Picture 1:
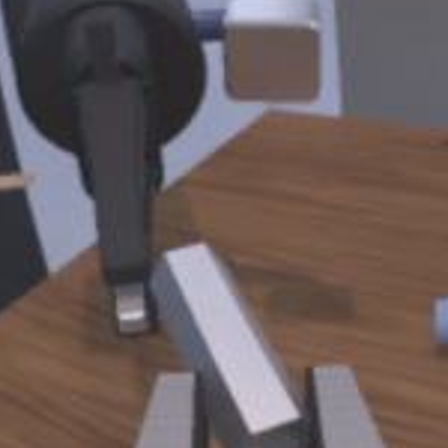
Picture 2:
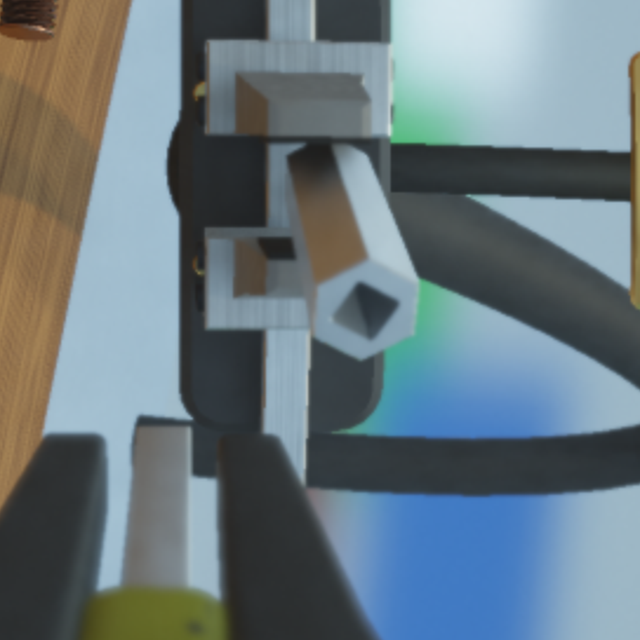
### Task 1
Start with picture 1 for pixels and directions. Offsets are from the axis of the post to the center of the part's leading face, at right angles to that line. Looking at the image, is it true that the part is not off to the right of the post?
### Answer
No
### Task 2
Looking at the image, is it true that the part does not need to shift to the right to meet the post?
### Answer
Yes
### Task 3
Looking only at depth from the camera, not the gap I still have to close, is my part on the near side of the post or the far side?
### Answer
It's on the near side.
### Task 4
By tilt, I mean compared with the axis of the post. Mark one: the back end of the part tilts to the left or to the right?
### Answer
right
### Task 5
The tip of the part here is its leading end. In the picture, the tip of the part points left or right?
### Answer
left
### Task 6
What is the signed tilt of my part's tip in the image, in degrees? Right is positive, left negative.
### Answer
-10°
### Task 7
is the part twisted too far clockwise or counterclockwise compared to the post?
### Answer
counterclockwise
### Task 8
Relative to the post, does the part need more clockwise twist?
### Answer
Yes.
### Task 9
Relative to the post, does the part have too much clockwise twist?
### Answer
No.
